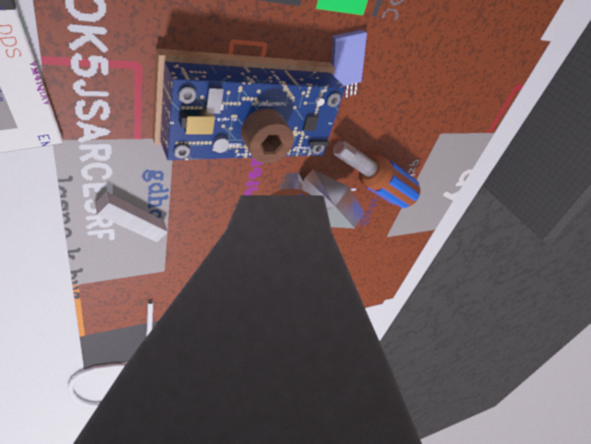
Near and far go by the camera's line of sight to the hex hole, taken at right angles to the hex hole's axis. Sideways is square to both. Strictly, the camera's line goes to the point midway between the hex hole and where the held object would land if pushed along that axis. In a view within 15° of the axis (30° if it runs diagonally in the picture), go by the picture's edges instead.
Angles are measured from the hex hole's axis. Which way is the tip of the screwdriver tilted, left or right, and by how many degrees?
Right, 10.0 degrees

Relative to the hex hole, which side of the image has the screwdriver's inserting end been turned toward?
Right

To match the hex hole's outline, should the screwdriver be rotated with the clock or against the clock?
with

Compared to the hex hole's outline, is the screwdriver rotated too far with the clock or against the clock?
against

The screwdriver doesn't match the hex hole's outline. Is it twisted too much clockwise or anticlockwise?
anticlockwise

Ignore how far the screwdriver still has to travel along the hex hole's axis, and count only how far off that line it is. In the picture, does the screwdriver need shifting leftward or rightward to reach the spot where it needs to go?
It needs shifting rightward.

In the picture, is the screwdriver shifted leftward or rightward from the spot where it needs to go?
It's shifted leftward.

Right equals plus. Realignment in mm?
2 mm

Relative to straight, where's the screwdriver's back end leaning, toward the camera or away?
It's leaning toward the camera.

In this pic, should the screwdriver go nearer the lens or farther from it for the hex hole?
Farther
